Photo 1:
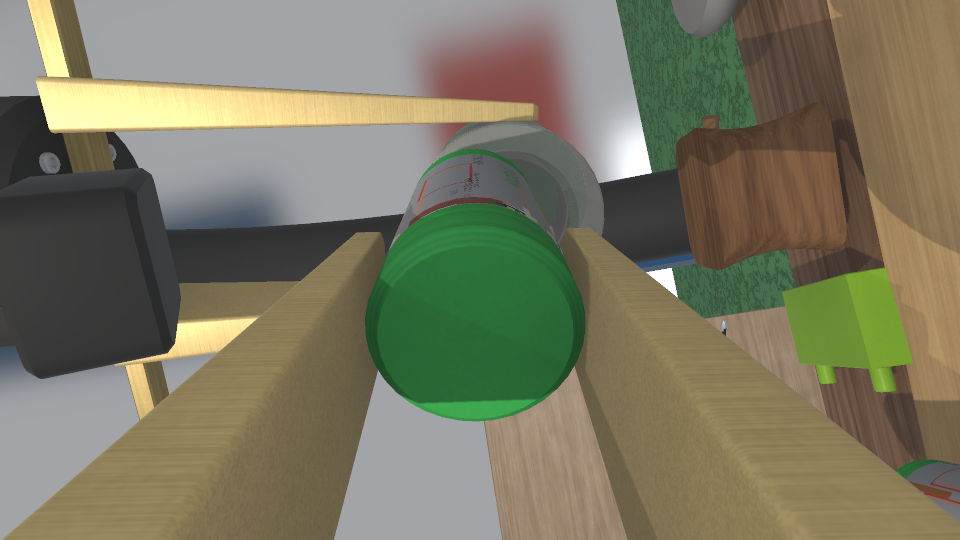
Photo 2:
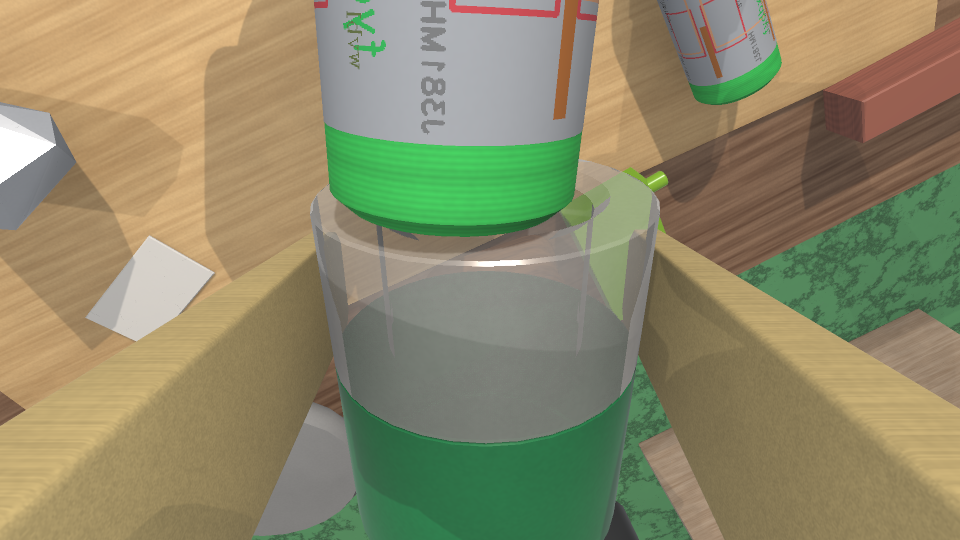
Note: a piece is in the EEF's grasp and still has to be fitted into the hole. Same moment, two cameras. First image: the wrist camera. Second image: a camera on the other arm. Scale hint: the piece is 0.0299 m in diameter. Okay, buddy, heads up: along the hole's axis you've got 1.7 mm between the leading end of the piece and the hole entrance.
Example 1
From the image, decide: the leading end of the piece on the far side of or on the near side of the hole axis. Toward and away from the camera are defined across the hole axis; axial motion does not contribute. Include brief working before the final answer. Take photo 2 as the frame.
Photo 2: leading end at (452, 199), hole at (484, 190)
Photo 1: leading end at (473, 208), hole at (509, 222)
Let g be the gap along the axis, d the offset away from photo 2's camera, and s the offset to the right in photo 2
s ≈ -4.2 mm
In photo 2 it looks -1.1 mm out along the axis: 0.95 g + 0.3 d + 0.01 s = -1.1
In photo 1 it looks -8.2 mm across the axis (right is positive): 0.99 d - 0.16 s = -8.2
Solving: g = 1.7 mm, d = -9.0 mm
Answer: Near side
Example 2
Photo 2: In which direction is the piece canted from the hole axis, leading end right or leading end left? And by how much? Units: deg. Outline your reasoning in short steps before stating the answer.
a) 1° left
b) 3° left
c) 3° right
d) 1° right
Leading end at (452, 199)
20 mm back along its center line: (456, 24)
If it were straight, that would be at (446, 24)
The difference has a component of 9.9 px right
At about 9.11 px/mm, that's 9.9 / 9.11 = 1.1 mm
Its back end leans asin(1.1 / 20) = 3° that way, so its leading end points left
Answer: b
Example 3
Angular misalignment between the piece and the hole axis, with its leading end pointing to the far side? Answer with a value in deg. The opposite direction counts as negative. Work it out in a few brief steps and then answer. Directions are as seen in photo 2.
If it were straight, the piece would be seen about 71° from end-on
It's seen about 73° from end-on
Its back end leans 73 - 71 = 2° to the far side, so its leading end points to the near side
Answer: -2
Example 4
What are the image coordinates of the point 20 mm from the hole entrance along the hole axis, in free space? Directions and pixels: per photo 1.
(513, 243)
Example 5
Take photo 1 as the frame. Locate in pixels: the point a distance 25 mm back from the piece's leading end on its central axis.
(473, 240)
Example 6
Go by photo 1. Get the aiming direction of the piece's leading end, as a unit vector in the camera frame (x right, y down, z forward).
[-0.01, -0.38, 0.93]
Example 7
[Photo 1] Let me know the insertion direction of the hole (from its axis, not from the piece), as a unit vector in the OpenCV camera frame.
[0.01, -0.33, 0.94]
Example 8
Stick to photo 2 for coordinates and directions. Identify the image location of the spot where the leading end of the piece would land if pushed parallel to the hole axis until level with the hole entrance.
(453, 212)
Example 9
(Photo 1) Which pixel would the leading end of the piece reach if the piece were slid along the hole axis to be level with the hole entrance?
(473, 207)
